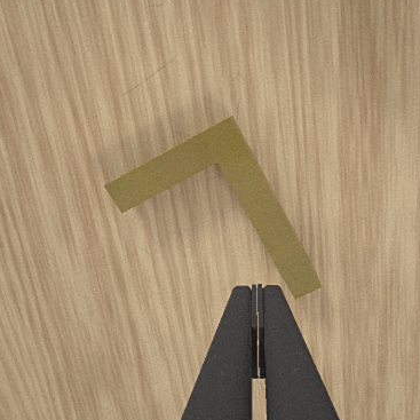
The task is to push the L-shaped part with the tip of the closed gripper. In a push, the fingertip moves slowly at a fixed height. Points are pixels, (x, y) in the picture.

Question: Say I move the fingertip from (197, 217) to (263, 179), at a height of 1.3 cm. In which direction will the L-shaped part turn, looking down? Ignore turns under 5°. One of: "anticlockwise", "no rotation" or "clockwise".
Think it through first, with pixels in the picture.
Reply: In the picture, it goes mostly right.
The center of mass is at (229, 196).
The push's line passes through the center of mass.
Pushing right, through the center of mass, slides it with almost no turn.
Answer: no rotation
